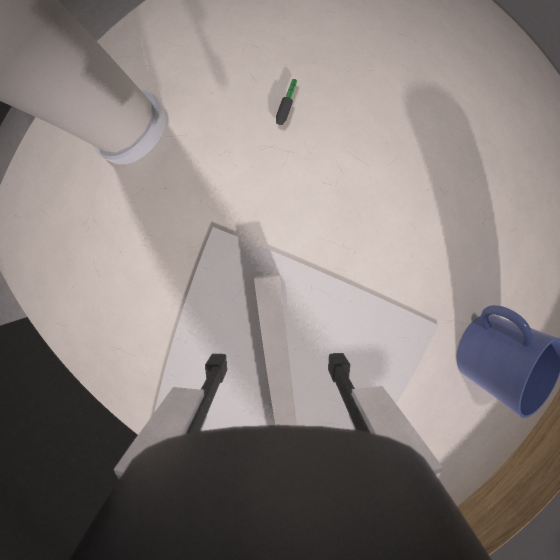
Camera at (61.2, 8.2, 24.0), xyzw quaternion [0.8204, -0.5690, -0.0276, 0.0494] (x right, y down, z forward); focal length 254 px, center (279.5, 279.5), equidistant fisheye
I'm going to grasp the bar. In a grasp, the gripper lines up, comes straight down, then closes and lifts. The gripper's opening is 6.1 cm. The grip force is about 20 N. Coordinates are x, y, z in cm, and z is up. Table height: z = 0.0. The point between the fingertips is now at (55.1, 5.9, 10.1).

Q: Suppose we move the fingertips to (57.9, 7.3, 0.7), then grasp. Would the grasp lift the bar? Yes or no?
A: Yes

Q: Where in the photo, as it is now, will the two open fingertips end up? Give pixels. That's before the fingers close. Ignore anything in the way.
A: (241, 288) and (307, 287)
